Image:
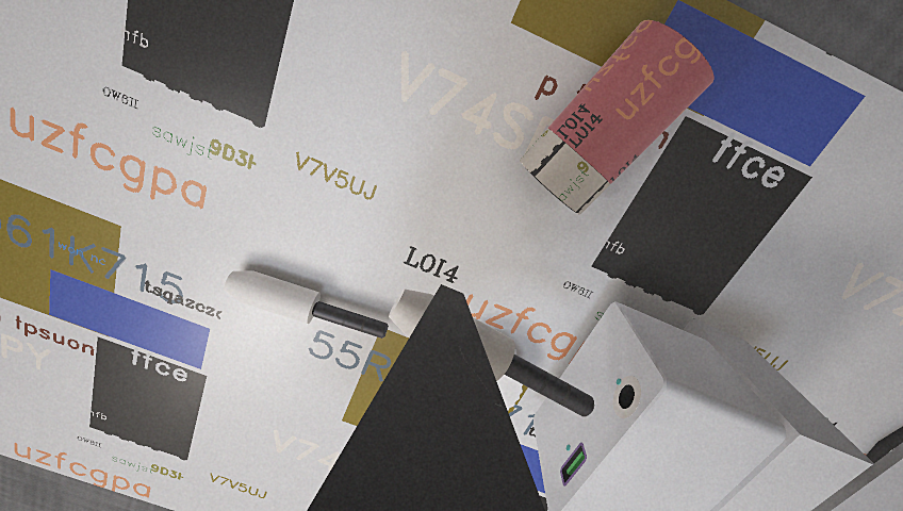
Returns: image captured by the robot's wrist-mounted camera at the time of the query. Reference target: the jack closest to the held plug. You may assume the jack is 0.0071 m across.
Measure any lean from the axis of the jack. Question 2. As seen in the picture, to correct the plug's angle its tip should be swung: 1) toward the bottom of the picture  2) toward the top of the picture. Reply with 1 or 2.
2
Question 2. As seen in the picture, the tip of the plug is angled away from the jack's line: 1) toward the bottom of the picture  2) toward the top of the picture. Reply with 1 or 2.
1
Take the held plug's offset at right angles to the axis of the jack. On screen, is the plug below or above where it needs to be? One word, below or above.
below
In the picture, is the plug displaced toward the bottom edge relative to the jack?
Yes
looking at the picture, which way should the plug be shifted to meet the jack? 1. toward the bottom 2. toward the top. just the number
2
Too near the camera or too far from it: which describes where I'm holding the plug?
Too far from it.
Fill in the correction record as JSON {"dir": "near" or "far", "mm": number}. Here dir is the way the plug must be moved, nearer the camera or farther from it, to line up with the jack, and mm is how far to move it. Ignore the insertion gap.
{"dir": "near", "mm": 1}
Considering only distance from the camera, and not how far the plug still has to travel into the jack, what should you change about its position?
Move it closer to the camera
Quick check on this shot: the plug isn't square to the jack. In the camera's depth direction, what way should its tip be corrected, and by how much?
Toward the camera, 4°
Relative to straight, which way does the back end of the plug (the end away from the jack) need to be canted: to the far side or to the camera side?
Far side
